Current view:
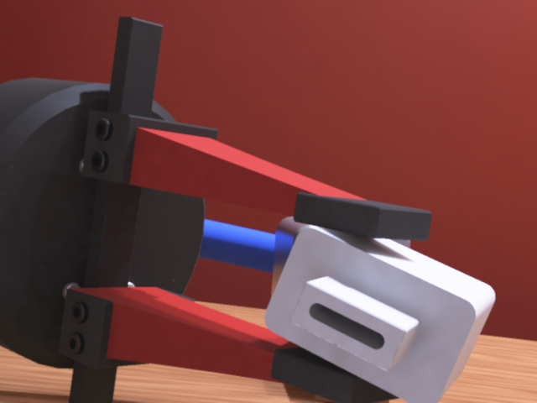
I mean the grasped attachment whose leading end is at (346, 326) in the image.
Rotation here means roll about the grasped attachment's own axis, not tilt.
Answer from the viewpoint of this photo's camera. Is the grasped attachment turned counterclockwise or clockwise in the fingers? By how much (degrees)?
Clockwise, 15 degrees
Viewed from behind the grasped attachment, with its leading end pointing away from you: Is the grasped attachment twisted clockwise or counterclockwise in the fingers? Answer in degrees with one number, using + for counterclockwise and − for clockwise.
15
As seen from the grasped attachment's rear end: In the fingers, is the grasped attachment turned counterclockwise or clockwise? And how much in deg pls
Counterclockwise, 15 degrees
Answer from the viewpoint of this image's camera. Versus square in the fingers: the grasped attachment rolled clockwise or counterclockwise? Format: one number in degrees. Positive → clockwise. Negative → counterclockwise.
15
